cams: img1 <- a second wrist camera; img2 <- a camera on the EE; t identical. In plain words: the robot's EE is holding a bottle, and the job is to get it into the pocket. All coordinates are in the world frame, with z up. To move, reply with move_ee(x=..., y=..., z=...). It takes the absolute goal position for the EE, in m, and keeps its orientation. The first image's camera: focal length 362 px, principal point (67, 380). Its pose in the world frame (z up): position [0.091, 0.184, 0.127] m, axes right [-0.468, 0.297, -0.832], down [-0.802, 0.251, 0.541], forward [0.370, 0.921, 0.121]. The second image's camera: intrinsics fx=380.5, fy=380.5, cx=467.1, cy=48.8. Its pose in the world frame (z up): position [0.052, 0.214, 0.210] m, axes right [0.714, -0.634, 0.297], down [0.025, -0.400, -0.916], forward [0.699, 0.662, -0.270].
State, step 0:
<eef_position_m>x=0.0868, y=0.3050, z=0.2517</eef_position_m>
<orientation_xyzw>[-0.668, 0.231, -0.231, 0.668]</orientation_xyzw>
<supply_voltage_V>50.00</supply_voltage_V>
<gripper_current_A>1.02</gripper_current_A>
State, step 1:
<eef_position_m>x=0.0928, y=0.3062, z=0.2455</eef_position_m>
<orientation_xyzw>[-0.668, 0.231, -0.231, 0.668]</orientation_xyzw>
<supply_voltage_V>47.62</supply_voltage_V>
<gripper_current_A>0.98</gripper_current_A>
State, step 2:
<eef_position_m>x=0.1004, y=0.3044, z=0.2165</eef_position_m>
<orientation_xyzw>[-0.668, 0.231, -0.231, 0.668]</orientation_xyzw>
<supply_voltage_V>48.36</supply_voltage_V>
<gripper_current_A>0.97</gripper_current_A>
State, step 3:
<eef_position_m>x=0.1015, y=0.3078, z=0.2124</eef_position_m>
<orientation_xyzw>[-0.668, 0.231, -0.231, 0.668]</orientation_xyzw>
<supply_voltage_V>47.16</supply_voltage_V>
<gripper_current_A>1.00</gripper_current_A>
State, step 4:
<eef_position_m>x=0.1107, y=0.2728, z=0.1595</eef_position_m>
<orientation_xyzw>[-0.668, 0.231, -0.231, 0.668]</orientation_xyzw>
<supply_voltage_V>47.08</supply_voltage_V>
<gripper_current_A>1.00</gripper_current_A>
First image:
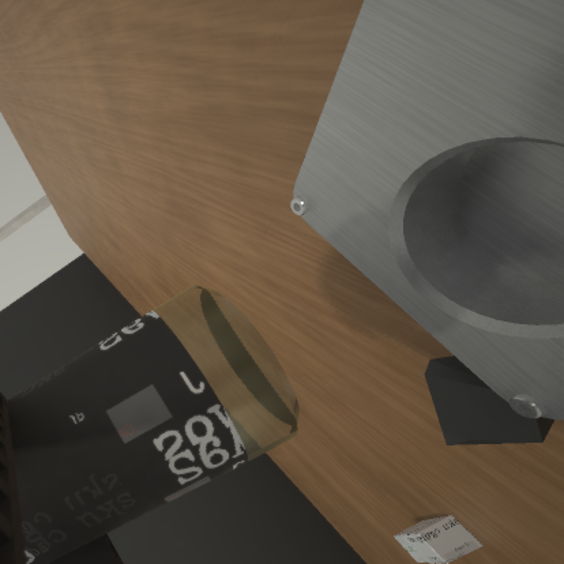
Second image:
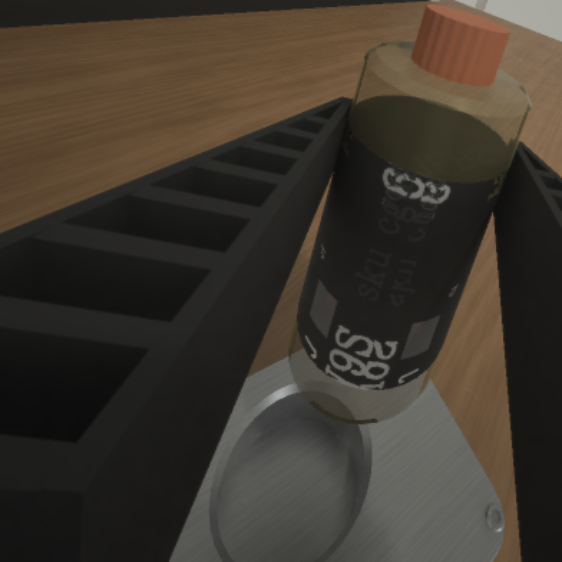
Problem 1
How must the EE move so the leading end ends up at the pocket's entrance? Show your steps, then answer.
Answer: Now at x=0.1107, y=0.2728, z=0.1595
Move by x=-0.0068, y=0.0049, z=-0.0536
x: 0.1107 - 0.0068 = 0.1039
y: 0.2728 + 0.0049 = 0.2777
z: 0.1595 - 0.0536 = 0.1059
=> move_ee(x=0.1039, y=0.2777, z=0.1059)

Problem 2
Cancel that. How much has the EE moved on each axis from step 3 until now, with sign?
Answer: x=0.0092, y=-0.0350, z=-0.0529
